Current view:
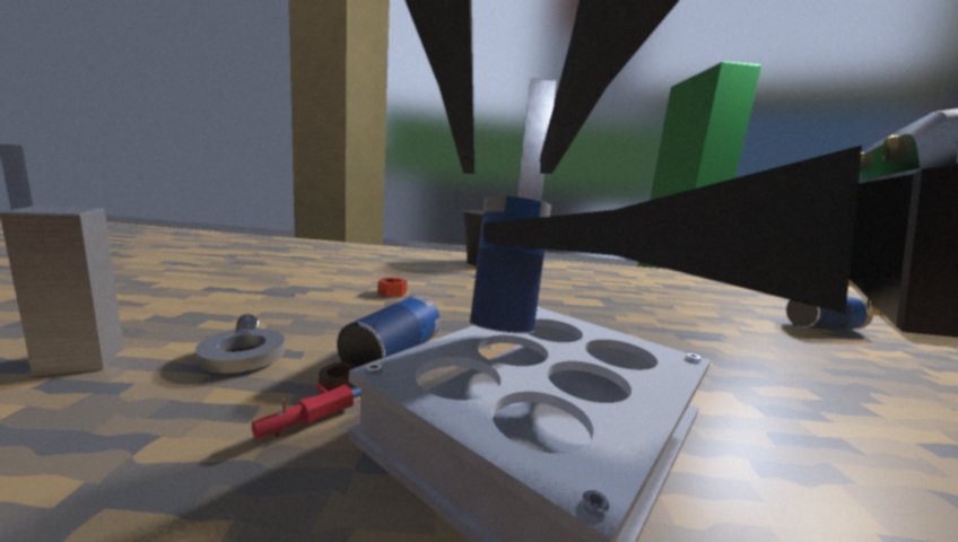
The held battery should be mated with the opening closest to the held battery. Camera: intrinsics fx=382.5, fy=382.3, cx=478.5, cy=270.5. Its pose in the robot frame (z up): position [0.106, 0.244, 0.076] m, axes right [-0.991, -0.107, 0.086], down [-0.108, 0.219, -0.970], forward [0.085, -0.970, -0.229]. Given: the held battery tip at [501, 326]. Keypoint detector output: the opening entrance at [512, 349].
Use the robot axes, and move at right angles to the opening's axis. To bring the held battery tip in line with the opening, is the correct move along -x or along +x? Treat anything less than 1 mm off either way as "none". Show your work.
Move right ≈ 5.3 mm, along [-1.00, 0.01, 0.00]
Move farther from the camera ≈ -2.8 mm, along [-0.01, -1.00, 0.00]
x: 5.3 × -1.0 + -2.8 × -0.01 = -5.3 mm
=> -x

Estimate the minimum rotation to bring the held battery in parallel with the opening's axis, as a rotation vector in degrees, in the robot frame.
[-11, 1, 0]

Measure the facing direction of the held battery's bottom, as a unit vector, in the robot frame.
[0.02, 0.20, -0.98]

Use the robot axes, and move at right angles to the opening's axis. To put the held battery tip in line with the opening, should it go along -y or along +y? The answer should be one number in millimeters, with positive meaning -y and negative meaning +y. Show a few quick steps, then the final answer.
Move right ≈ 5.3 mm, along [-1.00, 0.01, 0.00]
Move farther from the camera ≈ -2.8 mm, along [-0.01, -1.00, 0.00]
y: 5.3 × 0.01 + -2.8 × -1.0 = 2.9 mm
=> -2.9

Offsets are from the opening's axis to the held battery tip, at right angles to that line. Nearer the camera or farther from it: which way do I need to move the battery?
Nearer the camera.

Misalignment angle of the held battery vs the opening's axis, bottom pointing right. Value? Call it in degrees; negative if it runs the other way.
-1

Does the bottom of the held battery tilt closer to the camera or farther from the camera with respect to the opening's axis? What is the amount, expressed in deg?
closer, 11°

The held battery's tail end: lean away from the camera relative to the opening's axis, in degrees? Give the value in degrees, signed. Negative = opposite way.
11

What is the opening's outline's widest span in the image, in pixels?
72 px

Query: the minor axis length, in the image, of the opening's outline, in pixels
30 px

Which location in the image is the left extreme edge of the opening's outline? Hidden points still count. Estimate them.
[477, 344]

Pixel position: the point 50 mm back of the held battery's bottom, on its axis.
[517, 201]

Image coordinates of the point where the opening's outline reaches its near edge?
[511, 365]

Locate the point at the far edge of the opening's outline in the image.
[513, 335]

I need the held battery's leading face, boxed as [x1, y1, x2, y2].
[469, 320, 533, 334]

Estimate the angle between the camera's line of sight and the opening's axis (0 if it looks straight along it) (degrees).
66°

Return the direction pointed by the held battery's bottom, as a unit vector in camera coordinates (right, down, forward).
[-0.13, 0.99, 0.03]

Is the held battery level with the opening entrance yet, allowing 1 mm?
no

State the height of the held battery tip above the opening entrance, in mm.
7.7 mm

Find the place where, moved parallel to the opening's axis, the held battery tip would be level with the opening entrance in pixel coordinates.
[499, 344]

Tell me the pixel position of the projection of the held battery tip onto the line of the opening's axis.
[514, 331]
